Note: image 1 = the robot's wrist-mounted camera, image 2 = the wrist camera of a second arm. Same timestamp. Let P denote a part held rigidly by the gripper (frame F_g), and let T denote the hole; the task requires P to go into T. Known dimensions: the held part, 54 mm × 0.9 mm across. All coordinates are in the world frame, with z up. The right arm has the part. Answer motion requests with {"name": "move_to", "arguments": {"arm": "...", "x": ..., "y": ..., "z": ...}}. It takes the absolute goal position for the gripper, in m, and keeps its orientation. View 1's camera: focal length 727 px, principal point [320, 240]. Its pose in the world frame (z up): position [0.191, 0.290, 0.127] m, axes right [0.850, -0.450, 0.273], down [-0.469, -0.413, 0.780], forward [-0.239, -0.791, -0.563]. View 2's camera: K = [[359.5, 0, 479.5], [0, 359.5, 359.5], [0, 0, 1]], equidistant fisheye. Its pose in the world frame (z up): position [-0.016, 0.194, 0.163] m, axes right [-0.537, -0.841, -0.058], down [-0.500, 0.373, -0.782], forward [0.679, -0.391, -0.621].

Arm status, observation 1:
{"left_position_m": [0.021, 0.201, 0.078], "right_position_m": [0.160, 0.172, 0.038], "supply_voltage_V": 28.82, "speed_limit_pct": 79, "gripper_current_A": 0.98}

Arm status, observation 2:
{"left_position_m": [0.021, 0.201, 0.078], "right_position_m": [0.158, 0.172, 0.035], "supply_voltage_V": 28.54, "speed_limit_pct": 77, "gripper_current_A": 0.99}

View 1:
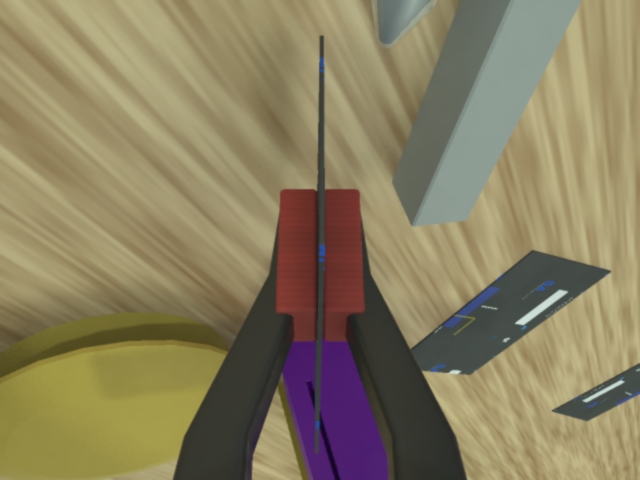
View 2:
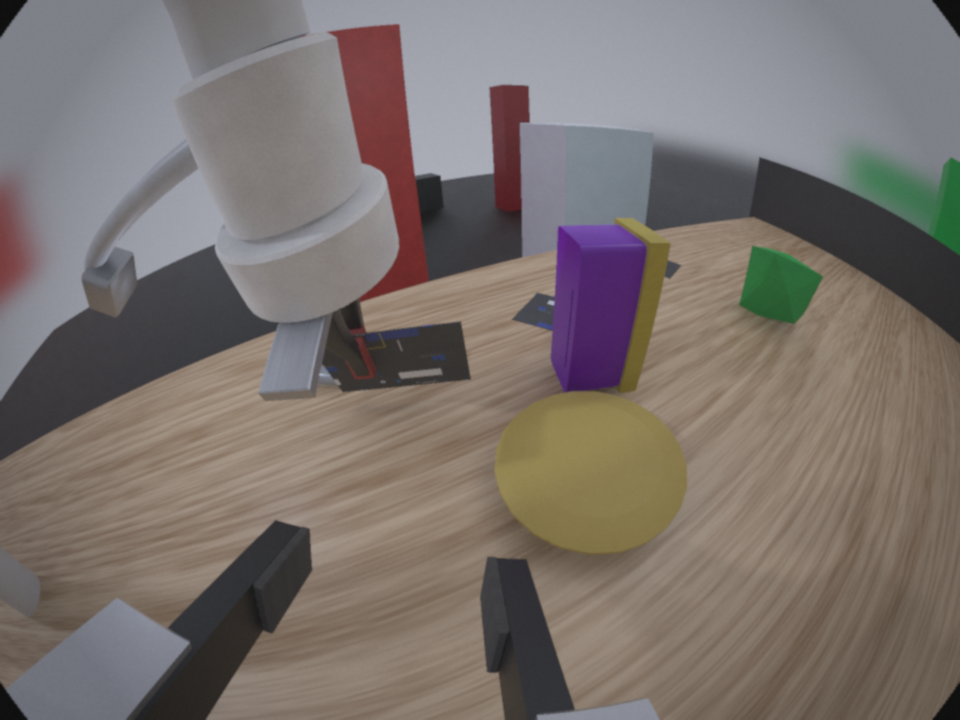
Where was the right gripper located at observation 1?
[0.160, 0.172, 0.038]

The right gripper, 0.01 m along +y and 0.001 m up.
{"name": "move_to", "arguments": {"arm": "right", "x": 0.158, "y": 0.182, "z": 0.036}}
